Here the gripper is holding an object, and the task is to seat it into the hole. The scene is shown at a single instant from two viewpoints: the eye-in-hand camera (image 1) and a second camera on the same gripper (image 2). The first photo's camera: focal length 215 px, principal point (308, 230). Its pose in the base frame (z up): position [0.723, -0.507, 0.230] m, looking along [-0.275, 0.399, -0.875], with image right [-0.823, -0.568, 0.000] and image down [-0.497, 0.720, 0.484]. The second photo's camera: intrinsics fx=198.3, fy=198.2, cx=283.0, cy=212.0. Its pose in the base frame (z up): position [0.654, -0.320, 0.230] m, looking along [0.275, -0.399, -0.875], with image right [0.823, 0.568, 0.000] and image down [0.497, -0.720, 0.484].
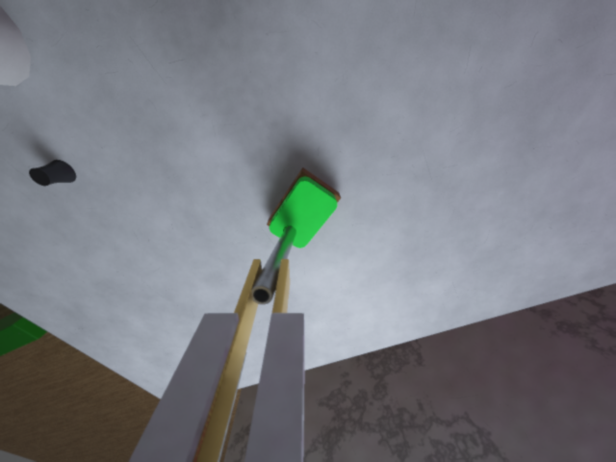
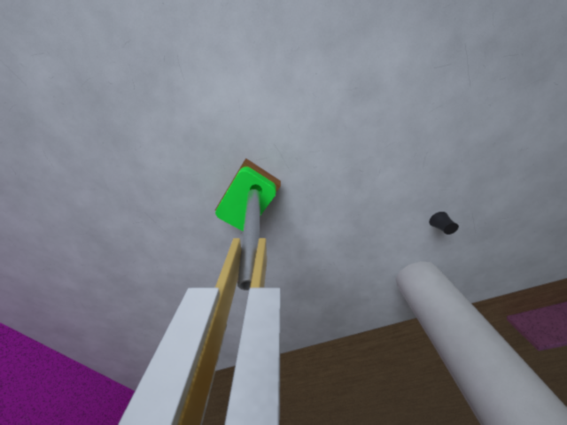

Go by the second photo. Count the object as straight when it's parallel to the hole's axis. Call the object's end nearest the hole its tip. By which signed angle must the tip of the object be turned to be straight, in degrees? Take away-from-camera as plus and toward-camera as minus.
+7°
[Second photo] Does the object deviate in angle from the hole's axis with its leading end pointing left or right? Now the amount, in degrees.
Left, 7°
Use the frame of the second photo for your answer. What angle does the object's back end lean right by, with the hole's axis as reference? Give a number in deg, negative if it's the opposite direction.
7
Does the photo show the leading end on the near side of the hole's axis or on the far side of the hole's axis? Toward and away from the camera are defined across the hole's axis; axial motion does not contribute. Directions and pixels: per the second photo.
Far side
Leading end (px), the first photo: (290, 232)
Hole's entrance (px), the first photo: (289, 231)
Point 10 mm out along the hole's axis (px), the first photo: (288, 236)
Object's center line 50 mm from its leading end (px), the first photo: (280, 253)
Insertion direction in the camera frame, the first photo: [0.00, -0.48, 0.87]
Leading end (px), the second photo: (254, 194)
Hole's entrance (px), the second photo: (255, 190)
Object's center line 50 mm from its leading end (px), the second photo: (251, 226)
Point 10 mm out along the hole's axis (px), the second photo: (254, 194)
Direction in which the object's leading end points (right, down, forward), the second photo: [-0.08, -0.62, 0.78]
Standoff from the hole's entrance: 6 mm
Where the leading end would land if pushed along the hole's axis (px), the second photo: (254, 192)
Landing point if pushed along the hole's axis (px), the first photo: (290, 229)
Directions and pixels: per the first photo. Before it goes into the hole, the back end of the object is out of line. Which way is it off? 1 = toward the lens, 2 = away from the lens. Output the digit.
1
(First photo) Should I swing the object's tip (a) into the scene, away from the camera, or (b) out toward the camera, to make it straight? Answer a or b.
b
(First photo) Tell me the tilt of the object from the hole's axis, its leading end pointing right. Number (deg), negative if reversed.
6
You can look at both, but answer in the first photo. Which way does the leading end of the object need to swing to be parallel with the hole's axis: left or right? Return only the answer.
Left
